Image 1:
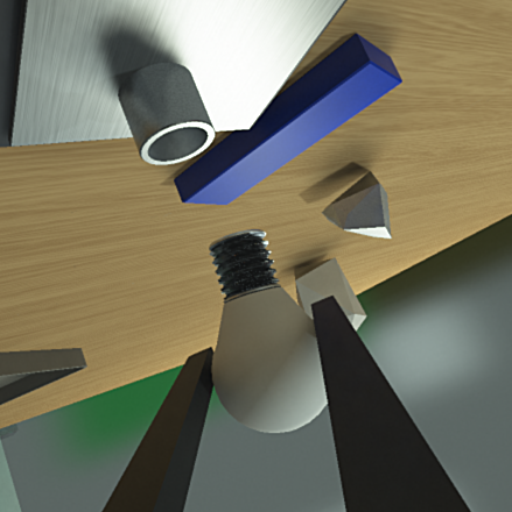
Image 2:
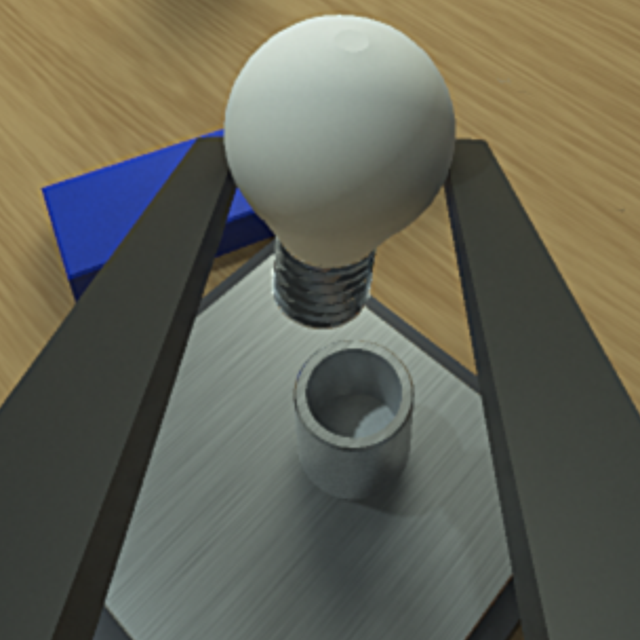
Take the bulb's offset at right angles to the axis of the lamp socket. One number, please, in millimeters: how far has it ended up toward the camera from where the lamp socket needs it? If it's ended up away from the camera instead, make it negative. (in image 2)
+0.8 mm
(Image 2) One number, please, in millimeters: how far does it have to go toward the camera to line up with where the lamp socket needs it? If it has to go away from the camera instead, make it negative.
-0.8 mm
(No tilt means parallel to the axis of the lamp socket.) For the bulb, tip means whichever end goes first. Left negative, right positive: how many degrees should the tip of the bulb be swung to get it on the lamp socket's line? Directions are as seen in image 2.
6°
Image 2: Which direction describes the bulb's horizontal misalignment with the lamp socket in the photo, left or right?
Left
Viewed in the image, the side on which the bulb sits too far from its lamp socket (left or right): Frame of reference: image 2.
Left
